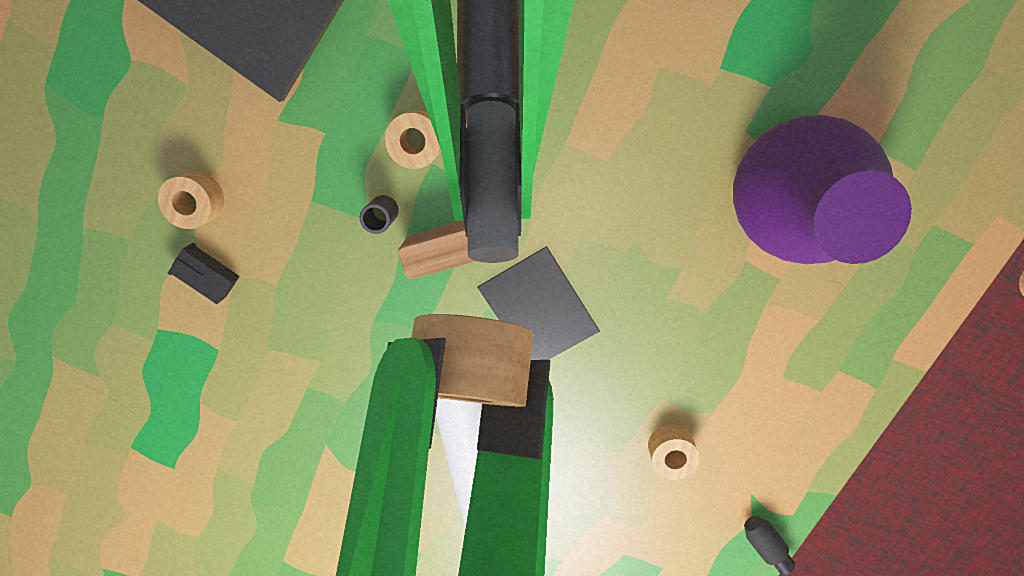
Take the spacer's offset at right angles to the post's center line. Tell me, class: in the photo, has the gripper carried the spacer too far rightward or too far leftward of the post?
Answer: It has carried it too far leftward.

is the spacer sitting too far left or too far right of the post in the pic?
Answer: too far left

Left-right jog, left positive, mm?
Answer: -4.4 mm

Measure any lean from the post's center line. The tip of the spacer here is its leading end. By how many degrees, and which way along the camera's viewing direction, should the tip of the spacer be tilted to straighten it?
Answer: 4° away from the camera

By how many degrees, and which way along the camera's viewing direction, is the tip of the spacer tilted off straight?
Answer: 4° toward the camera

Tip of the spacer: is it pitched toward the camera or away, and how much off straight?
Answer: Toward, 4°

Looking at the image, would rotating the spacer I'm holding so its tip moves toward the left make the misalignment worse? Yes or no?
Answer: No

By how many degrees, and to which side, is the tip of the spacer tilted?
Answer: 8° to the right

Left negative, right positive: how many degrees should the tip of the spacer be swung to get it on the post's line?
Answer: -8°

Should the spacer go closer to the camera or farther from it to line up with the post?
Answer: Farther

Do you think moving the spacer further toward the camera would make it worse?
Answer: Yes

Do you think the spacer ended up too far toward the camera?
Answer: Yes
